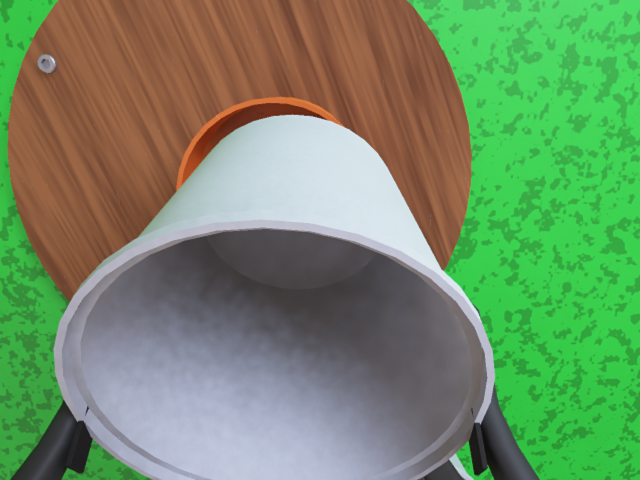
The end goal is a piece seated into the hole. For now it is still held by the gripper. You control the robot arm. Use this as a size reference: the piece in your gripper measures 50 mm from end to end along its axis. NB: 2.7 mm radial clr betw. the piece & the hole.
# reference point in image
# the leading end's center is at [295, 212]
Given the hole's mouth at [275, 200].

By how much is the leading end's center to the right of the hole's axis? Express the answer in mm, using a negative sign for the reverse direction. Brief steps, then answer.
Leading end at [295, 212], hole at [275, 200]
Gap along the axis ≈ 22.7 mm
Pushed straight in, it lands at [298, 192]
Its miss has a component of 22.6 px to the right
Scale that way ≈ 3.69 px/mm
Offset = 22.6 / 3.69 = 6.1 mm
Answer: +6.1

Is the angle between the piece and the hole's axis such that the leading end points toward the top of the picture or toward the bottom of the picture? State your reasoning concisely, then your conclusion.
Leading end at [295, 212]
50 mm back along its center line: [276, 399]
If it were straight, that would be at [282, 306]
The difference has a component of 102.1 px toward the bottom of the picture
At about 6.7 px/mm, that's 102.1 / 6.7 = 15.2 mm
Its back end leans asin(15.2 / 50) = 18° that way, so its leading end points toward the top of the picture
Answer: Up

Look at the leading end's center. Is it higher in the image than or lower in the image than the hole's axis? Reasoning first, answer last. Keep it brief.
Leading end at [295, 212], hole at [275, 200]
Gap along the axis ≈ 22.7 mm
Pushed straight in, it lands at [298, 192]
Its miss has a component of 7.2 px toward the top of the picture
Scale that way ≈ 3.62 px/mm
Offset = 7.2 / 3.62 = 2.0 mm
Answer: Higher

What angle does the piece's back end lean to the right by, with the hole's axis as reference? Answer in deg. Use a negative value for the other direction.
-1

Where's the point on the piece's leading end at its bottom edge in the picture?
[298, 289]

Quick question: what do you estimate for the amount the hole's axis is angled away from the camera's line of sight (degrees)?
13 degrees

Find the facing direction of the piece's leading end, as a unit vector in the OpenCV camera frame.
[0.01, -0.56, 0.83]
